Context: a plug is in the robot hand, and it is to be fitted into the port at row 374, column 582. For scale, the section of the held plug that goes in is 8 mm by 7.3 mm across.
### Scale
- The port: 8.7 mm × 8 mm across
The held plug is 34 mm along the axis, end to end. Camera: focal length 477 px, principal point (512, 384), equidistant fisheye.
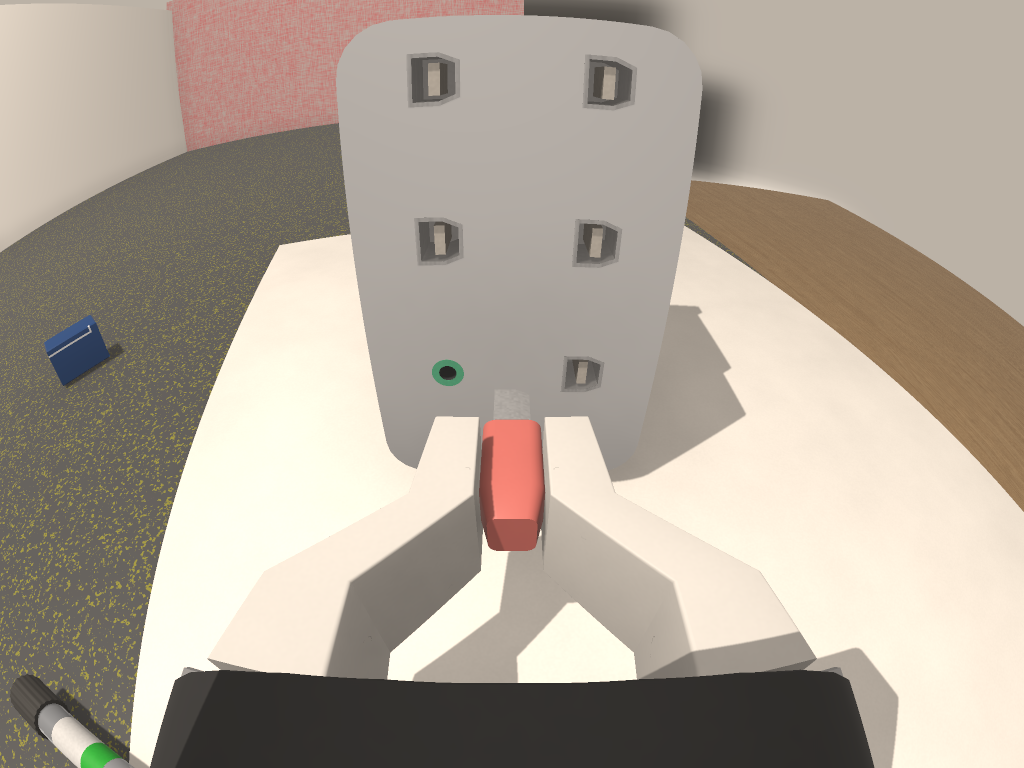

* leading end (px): (512, 403)
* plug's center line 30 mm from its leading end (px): (512, 514)
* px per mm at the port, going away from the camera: 3.4
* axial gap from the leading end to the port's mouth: 12.0 mm
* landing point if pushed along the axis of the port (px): (512, 371)
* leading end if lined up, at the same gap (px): (588, 406)
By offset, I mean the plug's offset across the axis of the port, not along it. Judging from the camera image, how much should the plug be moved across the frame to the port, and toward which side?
16.6 mm toward the right
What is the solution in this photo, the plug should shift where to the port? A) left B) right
B
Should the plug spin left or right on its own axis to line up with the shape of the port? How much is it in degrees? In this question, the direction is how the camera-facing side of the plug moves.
right, 1°
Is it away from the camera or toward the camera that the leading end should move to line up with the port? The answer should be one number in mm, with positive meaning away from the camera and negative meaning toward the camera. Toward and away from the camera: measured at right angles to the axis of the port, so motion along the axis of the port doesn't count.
3.1
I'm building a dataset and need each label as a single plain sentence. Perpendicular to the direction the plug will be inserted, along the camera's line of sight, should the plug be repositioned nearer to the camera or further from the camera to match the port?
It should be repositioned further from the camera.
